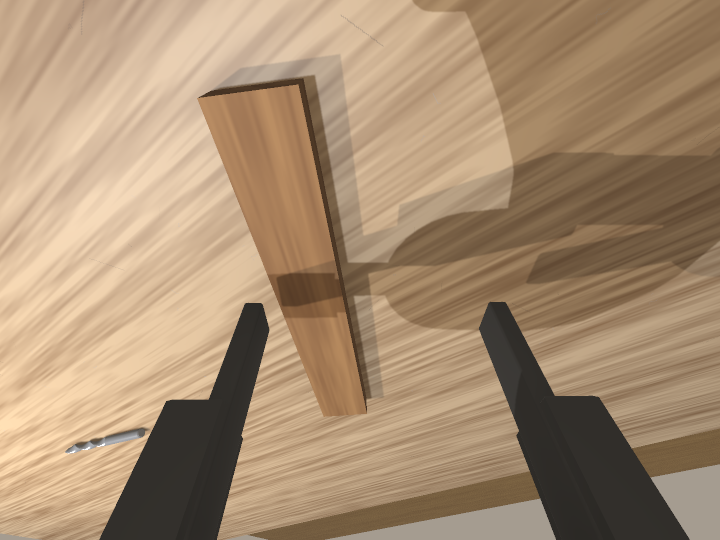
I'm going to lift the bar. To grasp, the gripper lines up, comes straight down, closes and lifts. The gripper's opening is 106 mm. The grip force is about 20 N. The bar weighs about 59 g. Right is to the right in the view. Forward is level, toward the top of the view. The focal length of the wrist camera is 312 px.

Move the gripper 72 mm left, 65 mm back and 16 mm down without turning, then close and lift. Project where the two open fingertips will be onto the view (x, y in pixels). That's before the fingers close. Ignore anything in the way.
(181, 365) and (341, 363)

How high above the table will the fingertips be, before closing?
8 mm

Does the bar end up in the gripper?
No.
